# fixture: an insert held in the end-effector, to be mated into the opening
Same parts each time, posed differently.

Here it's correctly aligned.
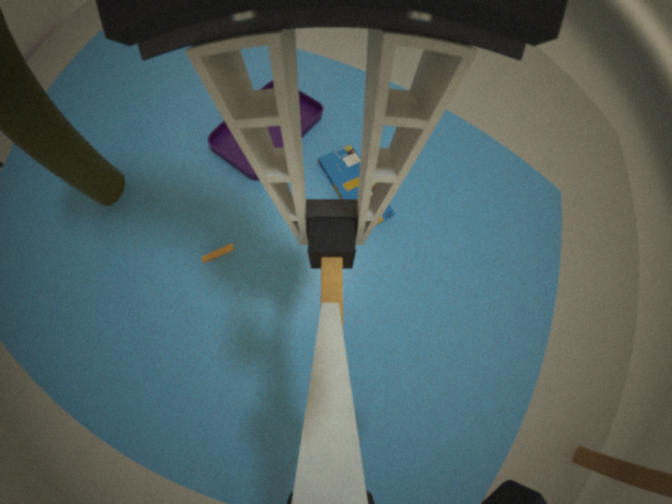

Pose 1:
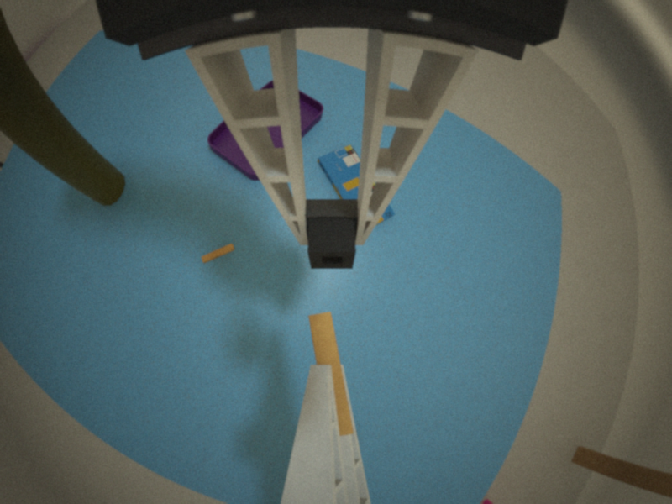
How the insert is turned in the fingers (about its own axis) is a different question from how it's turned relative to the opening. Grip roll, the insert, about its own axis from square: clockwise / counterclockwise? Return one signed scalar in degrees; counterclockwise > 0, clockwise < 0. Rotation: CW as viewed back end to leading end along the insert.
-18
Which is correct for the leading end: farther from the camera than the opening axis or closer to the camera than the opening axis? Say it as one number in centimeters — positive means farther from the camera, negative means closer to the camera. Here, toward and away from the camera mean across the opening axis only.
0.0
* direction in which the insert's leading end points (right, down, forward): [-0.17, -0.90, 0.40]
